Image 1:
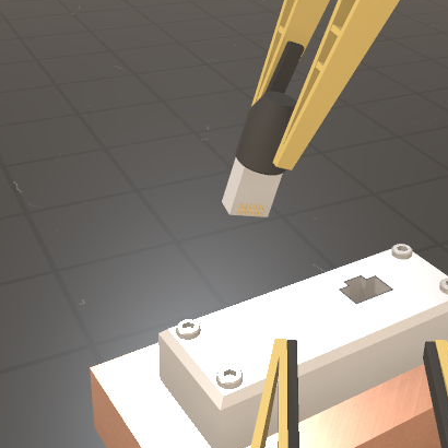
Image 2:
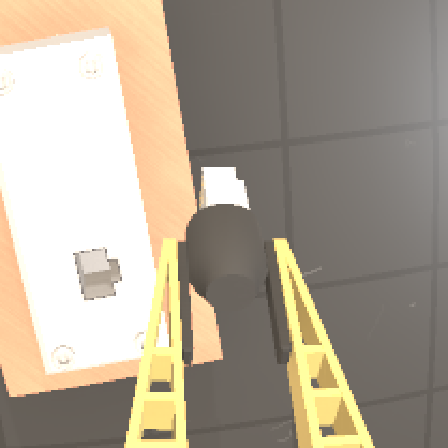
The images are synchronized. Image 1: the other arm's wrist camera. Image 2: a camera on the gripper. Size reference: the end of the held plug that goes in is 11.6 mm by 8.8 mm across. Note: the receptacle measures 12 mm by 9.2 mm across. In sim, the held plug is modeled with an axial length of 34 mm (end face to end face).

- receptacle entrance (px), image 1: (366, 289)
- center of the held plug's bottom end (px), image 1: (244, 210)
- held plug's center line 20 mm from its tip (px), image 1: (265, 146)
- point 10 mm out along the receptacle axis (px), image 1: (368, 258)
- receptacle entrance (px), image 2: (94, 274)
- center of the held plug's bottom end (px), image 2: (216, 189)
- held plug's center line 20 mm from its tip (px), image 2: (224, 246)
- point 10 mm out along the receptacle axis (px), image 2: (96, 292)
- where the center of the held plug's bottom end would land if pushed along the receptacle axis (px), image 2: (205, 168)
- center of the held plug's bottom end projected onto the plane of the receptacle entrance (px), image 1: (243, 259)

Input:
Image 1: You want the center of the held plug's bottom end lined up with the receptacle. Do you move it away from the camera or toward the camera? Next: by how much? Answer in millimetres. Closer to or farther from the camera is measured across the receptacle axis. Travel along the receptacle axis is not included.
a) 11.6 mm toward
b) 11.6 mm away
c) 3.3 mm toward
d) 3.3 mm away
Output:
a

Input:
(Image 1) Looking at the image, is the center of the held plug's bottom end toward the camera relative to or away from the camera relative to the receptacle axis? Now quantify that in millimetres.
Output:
11.6 mm away

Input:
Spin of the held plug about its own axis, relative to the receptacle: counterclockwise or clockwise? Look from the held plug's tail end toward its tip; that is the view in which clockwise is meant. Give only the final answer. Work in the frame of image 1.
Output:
clockwise

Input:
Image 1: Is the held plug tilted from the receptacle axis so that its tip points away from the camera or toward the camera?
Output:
toward

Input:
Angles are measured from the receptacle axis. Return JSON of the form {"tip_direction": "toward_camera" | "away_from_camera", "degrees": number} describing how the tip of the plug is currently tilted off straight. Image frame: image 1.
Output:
{"tip_direction": "toward_camera", "degrees": 2.8}

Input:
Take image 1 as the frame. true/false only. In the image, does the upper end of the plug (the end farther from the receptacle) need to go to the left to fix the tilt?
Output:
true

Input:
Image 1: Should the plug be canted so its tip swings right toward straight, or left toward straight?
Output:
Right

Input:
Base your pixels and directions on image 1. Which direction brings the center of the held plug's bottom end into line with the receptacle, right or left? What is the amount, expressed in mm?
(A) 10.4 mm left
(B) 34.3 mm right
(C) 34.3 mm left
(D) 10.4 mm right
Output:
B

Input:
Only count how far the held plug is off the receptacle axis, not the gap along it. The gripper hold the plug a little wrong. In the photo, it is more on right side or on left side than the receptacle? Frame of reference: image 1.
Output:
Left side

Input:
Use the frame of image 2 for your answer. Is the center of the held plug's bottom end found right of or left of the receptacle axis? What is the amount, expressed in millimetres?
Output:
30.7 mm right

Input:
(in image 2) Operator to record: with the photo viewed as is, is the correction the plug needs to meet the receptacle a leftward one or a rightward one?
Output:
Leftward
